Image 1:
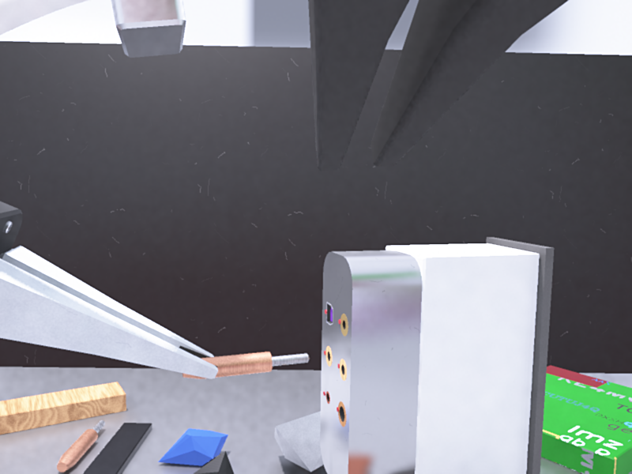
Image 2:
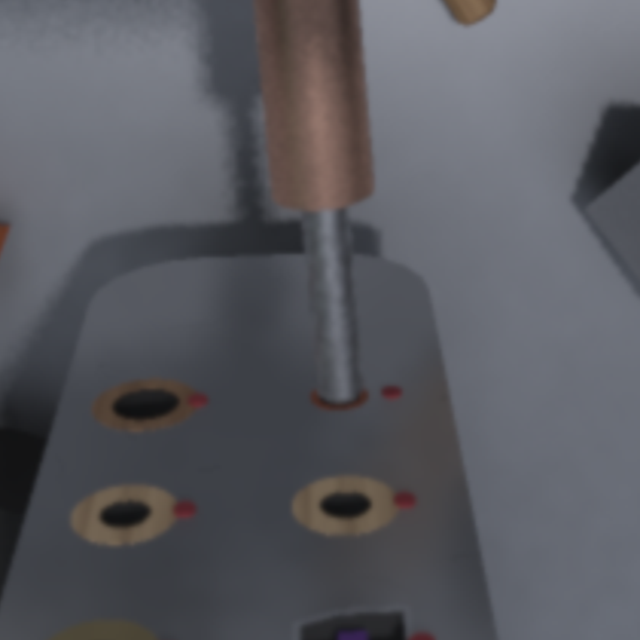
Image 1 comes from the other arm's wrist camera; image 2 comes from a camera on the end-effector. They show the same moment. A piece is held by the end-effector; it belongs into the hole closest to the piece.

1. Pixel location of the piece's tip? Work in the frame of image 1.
(308, 357)

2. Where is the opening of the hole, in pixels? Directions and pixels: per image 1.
(328, 356)

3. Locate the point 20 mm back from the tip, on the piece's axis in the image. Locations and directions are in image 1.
(265, 362)

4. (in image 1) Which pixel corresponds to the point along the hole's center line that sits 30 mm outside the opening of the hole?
(264, 361)

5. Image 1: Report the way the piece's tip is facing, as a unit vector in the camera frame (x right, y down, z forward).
[0.94, -0.02, 0.34]

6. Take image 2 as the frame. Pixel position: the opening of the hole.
(345, 504)

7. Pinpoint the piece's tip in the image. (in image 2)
(341, 395)

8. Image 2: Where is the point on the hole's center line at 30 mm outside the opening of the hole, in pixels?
(332, 167)

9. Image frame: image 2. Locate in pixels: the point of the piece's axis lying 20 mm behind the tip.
(321, 168)

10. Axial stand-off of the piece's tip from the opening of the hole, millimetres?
10 mm

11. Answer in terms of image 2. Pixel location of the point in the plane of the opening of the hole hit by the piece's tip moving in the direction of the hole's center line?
(345, 505)

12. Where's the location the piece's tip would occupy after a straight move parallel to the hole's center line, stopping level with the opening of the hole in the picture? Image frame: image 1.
(328, 356)

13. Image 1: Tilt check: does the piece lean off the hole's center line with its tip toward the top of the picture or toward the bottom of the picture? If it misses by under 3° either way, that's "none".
none

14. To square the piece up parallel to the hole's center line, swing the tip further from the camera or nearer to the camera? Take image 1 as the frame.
nearer

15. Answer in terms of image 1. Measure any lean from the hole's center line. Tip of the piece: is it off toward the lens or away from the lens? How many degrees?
Away from the lens, 2°
